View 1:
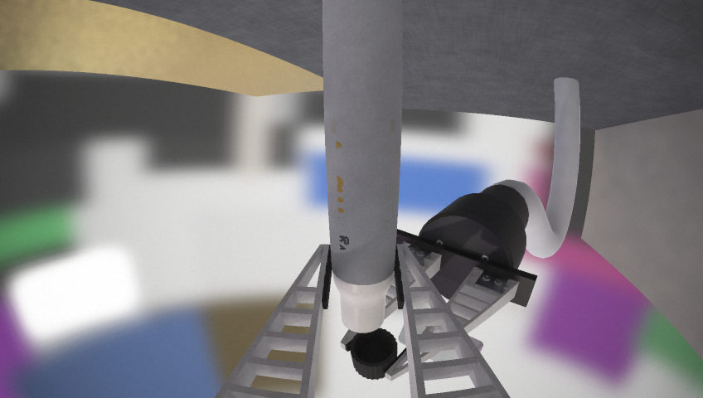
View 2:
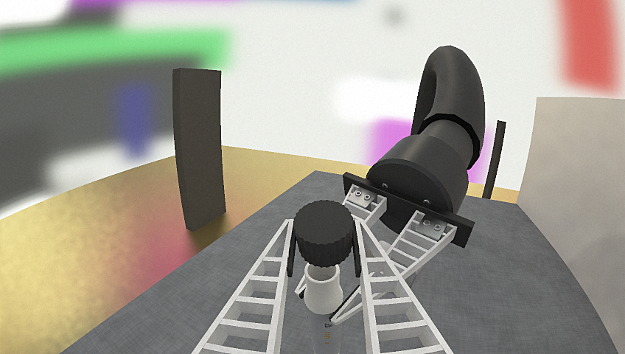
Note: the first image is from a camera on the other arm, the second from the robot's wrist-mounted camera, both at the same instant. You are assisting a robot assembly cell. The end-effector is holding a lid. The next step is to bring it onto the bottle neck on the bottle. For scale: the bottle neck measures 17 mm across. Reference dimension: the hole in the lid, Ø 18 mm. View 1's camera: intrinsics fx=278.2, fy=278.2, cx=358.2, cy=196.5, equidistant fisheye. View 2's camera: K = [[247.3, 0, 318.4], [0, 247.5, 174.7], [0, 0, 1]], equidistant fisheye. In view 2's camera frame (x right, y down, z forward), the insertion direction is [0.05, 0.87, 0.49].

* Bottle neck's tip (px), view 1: (362, 317)
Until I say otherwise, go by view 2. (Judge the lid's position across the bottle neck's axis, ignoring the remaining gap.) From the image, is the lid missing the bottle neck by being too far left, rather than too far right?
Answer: No
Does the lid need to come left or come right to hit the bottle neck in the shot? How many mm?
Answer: Left, 2.1 mm
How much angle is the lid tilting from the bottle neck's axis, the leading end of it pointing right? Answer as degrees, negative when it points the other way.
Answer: 2.0
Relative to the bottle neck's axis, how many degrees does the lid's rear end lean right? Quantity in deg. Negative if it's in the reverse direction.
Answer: -2.0
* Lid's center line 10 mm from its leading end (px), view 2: (323, 229)
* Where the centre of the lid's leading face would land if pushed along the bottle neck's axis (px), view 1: (375, 314)
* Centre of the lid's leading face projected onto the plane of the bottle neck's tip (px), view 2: (326, 277)
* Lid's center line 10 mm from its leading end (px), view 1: (374, 356)
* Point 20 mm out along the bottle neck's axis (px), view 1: (362, 347)
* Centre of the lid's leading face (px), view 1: (373, 346)
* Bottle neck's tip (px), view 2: (321, 269)
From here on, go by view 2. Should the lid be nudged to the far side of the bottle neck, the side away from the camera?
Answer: Yes
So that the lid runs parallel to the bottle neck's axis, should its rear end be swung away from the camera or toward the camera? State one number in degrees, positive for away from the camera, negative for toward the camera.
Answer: 8.3
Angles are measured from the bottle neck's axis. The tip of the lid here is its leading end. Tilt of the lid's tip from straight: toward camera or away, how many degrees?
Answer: Away, 8.3°
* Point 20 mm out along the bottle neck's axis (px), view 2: (320, 240)
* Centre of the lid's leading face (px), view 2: (325, 244)
